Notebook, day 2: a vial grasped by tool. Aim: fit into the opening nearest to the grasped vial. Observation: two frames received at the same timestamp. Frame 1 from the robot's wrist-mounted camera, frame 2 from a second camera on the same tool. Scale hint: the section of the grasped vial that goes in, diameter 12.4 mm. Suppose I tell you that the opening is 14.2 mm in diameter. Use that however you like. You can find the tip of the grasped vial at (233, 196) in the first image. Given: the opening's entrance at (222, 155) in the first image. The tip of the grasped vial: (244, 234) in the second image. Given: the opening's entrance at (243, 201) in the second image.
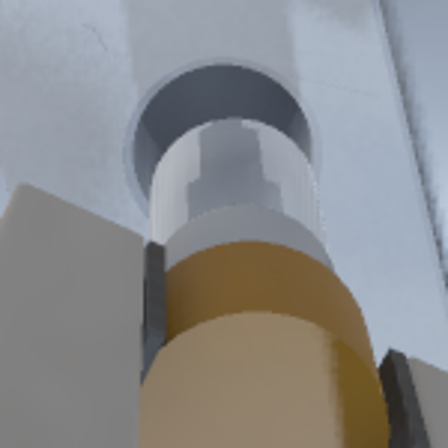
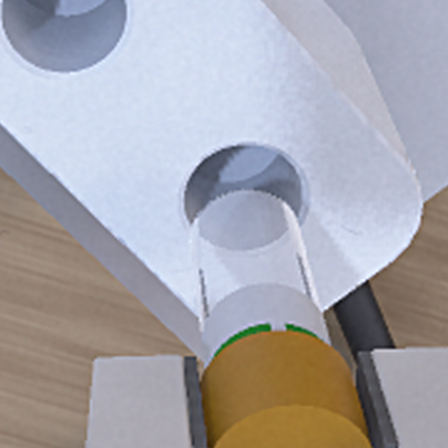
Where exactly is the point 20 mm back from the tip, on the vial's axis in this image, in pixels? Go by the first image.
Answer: (241, 283)

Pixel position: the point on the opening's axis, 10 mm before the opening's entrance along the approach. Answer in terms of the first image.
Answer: (225, 192)

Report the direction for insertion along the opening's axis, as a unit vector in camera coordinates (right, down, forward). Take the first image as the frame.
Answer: [0.00, -0.38, 0.92]

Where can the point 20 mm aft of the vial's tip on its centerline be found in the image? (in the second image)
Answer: (261, 323)

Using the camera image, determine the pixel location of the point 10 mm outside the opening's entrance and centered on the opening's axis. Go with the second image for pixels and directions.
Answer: (251, 240)

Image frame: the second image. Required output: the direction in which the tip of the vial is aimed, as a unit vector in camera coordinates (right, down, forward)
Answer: [0.04, -0.51, 0.86]

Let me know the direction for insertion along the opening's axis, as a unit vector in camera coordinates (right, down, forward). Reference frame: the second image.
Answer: [0.04, -0.51, 0.86]

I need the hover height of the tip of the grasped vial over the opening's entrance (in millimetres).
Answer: 9.1

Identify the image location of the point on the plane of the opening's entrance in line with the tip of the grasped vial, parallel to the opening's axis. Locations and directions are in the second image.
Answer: (237, 199)

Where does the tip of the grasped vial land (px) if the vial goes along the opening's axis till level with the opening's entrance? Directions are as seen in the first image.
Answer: (230, 162)

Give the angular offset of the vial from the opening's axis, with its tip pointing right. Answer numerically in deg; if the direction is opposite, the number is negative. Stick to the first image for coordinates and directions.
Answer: 0

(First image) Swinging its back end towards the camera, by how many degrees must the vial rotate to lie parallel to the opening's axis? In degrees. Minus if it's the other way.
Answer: 0

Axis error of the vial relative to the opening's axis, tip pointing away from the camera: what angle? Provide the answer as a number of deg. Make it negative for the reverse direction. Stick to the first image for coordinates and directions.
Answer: 0

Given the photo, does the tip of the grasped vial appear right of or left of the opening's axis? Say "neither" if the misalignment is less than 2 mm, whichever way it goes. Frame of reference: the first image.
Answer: neither

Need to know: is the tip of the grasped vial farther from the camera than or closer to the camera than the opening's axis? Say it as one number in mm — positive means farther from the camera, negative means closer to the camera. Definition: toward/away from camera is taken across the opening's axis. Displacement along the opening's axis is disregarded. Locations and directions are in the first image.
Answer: 0.6

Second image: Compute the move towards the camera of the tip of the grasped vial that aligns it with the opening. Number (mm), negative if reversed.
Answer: -0.4

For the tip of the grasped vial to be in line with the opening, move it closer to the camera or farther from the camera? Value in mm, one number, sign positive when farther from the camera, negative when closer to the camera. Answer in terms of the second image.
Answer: 0.4

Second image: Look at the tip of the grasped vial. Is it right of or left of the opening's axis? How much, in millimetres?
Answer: 0.7 mm left
